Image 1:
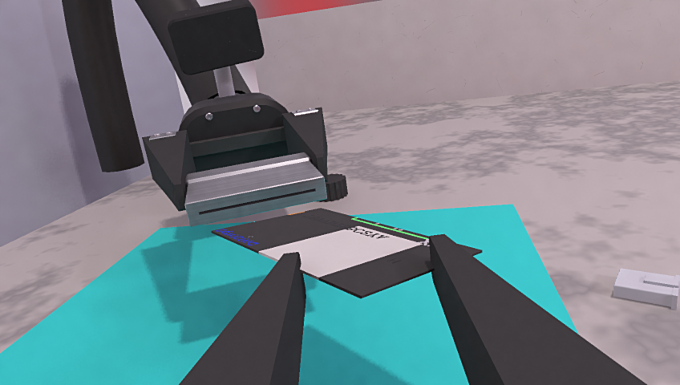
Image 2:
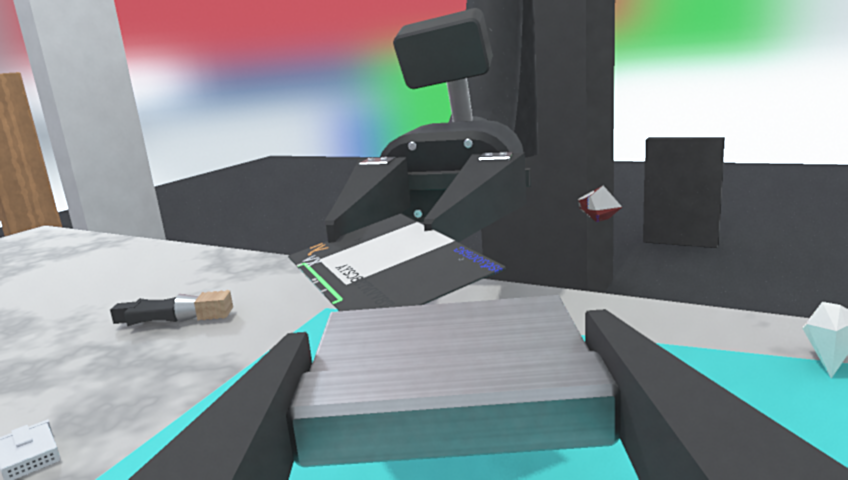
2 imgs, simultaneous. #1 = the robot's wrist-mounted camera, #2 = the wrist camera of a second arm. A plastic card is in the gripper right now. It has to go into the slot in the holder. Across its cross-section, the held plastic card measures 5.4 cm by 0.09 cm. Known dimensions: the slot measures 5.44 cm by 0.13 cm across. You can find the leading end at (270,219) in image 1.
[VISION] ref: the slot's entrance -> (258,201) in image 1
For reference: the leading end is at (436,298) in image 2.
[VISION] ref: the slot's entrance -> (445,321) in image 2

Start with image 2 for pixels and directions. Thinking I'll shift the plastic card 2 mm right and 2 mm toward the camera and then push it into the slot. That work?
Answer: Not yet. Swing the plastic card's rear end 26 degrees right, pivoting on its leading end. Roll it 9 degrees counterclockwise, as seen from its rear end. Then make that move, and guide it straight in.

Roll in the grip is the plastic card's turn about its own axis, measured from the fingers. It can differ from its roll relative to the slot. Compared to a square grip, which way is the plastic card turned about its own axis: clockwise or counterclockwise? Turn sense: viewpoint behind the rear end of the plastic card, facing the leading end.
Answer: Clockwise

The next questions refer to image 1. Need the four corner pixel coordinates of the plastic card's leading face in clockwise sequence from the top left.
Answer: (214,229), (318,208), (318,210), (214,232)

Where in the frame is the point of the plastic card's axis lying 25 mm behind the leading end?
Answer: (305,230)

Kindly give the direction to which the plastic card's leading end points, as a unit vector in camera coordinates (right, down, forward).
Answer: [-0.65, -0.14, 0.75]

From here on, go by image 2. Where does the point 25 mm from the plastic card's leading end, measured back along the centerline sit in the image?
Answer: (403,275)

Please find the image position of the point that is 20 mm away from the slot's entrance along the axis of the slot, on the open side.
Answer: (443,295)

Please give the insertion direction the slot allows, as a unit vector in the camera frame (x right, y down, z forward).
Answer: [0.00, 0.29, -0.96]

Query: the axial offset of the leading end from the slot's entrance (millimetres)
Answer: 22 mm

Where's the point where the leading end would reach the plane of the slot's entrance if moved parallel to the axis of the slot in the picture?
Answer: (437,328)

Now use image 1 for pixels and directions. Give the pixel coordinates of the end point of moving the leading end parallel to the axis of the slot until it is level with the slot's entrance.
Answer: (264,204)
